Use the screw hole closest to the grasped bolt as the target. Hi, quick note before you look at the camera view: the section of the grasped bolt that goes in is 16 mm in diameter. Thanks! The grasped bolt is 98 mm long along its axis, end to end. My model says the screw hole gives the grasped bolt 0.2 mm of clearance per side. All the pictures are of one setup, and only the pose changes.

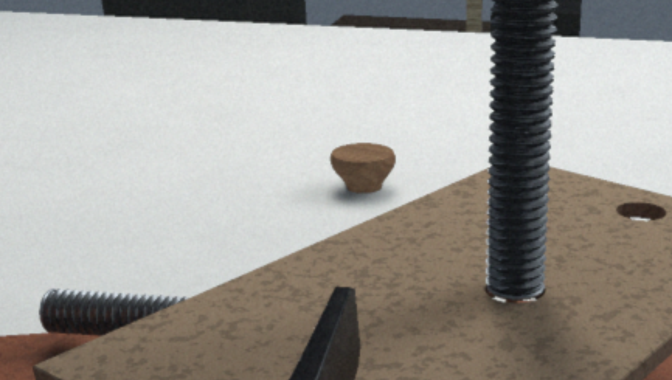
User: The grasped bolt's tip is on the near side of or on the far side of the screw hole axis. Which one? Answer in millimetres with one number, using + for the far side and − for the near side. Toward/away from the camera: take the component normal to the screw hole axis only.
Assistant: 0.0
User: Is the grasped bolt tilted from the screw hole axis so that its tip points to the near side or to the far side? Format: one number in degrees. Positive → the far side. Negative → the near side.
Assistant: 0
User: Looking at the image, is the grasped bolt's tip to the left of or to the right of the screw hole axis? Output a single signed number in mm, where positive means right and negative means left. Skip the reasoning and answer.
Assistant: 0.0
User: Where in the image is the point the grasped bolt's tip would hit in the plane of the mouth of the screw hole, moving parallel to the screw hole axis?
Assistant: [515, 289]
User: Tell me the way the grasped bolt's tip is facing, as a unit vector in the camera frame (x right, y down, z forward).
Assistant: [-0.03, 0.88, 0.48]

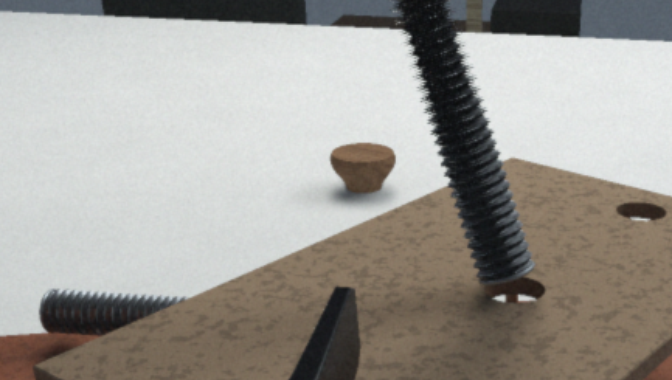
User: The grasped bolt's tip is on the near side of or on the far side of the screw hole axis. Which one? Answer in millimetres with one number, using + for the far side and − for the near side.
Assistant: -1.4
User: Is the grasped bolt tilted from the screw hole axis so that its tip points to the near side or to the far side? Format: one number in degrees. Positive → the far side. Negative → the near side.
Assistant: -10
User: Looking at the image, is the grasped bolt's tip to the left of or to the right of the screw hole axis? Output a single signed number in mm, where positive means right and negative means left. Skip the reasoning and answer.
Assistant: -2.1
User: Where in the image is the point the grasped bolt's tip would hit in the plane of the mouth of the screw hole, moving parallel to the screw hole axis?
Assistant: [507, 291]
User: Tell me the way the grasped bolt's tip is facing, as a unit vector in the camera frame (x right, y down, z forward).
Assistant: [0.29, 0.91, 0.31]

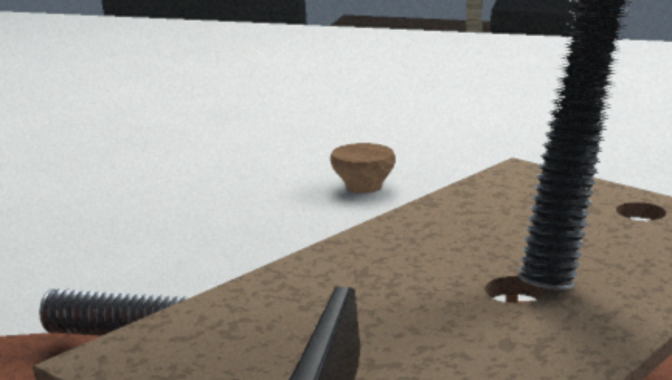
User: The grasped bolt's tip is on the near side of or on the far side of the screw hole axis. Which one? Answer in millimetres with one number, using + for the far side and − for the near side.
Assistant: 0.6
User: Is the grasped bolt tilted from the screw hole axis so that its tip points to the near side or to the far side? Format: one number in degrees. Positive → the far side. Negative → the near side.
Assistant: -11
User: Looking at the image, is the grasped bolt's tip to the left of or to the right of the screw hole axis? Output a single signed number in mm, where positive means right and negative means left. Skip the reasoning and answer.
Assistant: 8.1
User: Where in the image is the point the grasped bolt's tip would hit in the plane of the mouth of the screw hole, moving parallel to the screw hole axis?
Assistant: [545, 289]
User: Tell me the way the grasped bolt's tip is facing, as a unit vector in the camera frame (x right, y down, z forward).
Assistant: [-0.18, 0.94, 0.29]

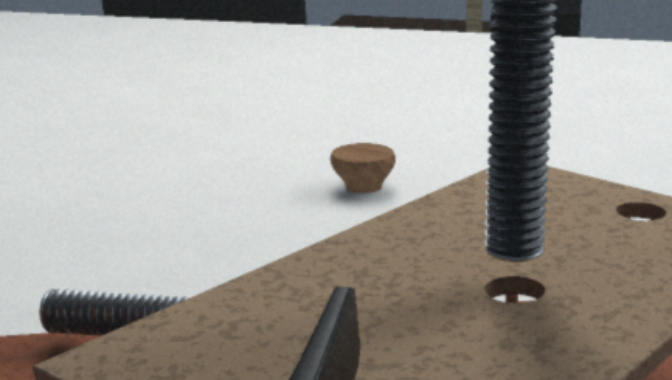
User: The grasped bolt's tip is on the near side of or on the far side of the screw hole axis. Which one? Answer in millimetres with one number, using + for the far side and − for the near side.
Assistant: 1.8
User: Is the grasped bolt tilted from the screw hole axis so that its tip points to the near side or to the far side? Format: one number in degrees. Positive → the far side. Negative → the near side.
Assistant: 0
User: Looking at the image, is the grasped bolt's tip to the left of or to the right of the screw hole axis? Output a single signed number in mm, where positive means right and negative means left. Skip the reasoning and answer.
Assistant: -0.5
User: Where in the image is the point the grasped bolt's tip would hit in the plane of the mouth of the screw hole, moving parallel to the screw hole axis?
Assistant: [513, 286]
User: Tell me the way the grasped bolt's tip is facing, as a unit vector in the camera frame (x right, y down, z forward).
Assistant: [-0.04, 0.88, 0.48]

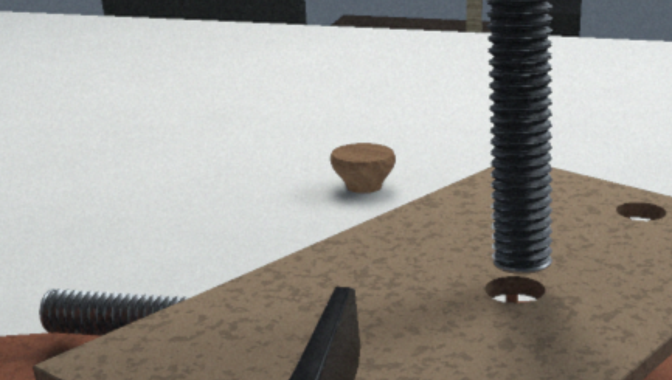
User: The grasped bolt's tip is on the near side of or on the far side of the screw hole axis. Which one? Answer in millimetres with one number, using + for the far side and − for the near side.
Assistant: 0.6
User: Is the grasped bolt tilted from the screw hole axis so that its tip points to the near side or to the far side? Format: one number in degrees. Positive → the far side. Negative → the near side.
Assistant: -3
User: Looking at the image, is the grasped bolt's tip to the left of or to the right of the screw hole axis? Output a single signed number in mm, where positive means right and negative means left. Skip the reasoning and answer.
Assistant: 1.7
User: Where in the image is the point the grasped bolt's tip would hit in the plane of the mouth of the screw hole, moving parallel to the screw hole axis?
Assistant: [521, 288]
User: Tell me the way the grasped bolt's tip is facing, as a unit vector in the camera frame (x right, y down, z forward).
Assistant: [0.01, 0.90, 0.43]

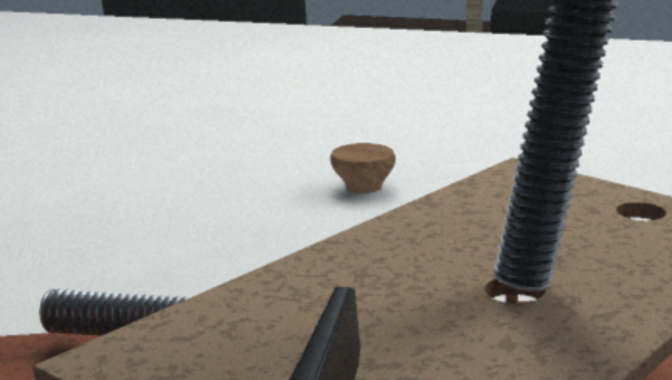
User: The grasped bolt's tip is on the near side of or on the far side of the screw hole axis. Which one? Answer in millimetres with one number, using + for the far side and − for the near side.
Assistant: -0.3
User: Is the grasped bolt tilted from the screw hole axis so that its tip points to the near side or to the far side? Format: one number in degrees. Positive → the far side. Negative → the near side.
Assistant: -1
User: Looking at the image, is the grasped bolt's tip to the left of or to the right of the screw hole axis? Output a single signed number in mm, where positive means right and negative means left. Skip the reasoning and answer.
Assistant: 1.7
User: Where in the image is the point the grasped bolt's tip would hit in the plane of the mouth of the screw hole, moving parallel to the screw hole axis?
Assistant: [521, 289]
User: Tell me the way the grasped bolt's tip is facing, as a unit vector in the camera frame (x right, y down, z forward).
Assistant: [-0.20, 0.87, 0.46]

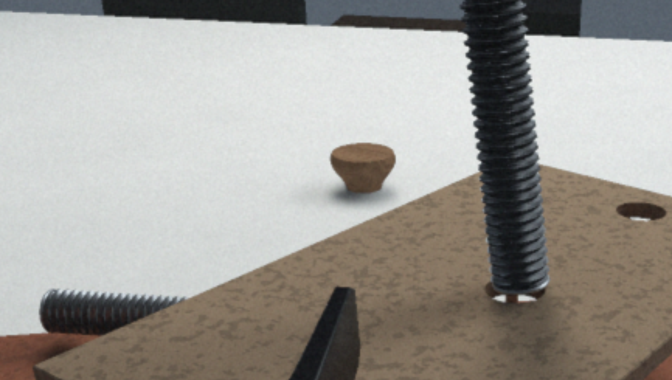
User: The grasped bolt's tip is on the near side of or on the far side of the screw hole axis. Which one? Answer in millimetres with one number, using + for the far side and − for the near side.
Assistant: -1.1
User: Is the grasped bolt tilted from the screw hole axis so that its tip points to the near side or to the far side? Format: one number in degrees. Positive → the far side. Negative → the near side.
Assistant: -2
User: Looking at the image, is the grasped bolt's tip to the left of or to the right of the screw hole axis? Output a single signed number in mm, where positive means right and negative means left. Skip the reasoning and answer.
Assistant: 1.5
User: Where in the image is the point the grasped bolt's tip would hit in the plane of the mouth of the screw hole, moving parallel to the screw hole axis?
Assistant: [520, 291]
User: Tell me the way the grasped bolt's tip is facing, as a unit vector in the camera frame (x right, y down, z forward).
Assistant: [0.09, 0.89, 0.44]

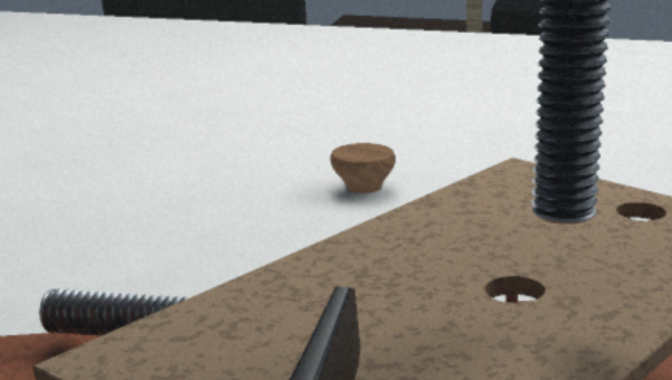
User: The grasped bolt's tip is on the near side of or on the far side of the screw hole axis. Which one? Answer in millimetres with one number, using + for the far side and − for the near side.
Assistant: -13.3
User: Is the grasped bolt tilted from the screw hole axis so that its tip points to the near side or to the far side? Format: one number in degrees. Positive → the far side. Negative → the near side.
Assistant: 0
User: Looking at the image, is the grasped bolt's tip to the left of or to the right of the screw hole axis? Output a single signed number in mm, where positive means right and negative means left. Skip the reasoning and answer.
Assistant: 11.5
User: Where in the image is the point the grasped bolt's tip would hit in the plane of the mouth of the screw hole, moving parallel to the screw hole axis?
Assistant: [558, 313]
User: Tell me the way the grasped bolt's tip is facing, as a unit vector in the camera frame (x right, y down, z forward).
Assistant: [-0.03, 0.88, 0.48]
